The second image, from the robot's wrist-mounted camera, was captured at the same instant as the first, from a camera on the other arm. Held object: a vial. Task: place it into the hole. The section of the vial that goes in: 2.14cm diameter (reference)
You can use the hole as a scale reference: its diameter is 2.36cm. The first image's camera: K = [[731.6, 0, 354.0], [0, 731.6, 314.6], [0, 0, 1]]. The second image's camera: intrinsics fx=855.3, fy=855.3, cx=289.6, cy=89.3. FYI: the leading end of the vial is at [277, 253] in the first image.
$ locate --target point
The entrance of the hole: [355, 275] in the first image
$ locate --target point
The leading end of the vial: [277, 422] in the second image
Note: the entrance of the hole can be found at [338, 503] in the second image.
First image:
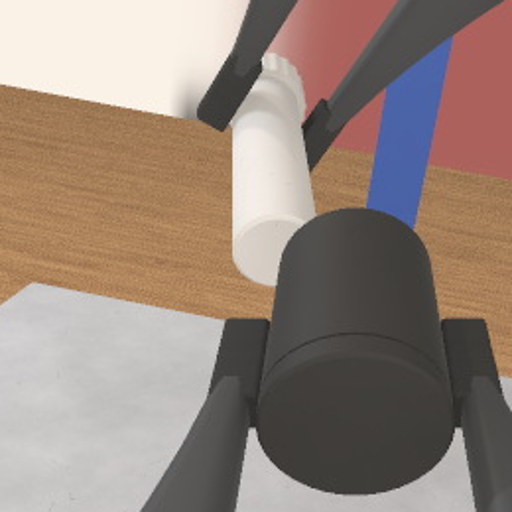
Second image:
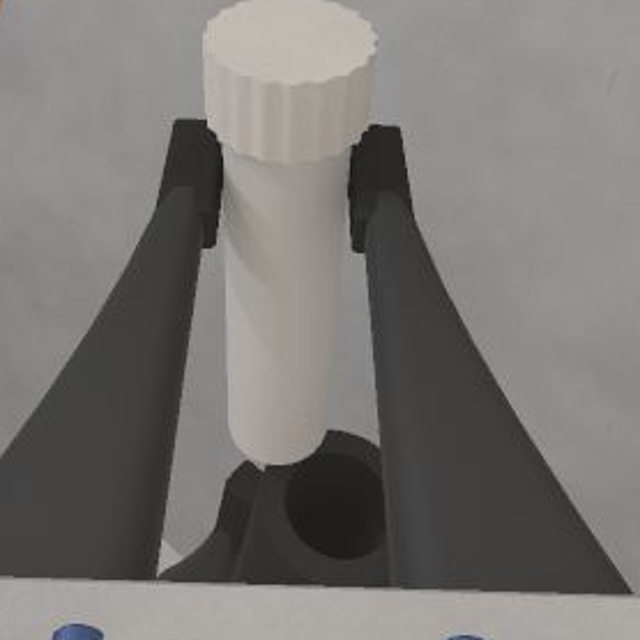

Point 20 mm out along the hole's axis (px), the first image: [355, 232]
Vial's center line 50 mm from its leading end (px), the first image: [269, 155]
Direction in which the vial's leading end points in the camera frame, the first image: [0.13, 0.64, -0.76]
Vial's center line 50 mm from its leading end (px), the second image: [283, 256]
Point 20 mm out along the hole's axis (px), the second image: [358, 450]
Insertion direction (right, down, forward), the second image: [-0.17, 0.80, 0.57]
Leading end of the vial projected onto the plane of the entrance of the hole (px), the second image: [270, 447]
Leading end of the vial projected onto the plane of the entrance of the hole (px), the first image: [273, 276]

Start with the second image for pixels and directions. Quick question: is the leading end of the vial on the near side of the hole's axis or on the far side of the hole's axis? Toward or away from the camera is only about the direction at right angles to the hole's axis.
Far side

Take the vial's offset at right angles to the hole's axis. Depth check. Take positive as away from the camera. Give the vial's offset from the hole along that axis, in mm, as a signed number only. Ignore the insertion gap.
+6

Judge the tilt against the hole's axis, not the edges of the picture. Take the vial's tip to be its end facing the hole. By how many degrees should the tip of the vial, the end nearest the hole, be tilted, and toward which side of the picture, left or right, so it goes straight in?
8.2° to the left

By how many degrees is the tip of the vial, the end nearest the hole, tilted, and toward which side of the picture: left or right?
8.2° to the right

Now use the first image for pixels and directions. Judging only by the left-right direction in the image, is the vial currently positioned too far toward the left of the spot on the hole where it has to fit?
Yes
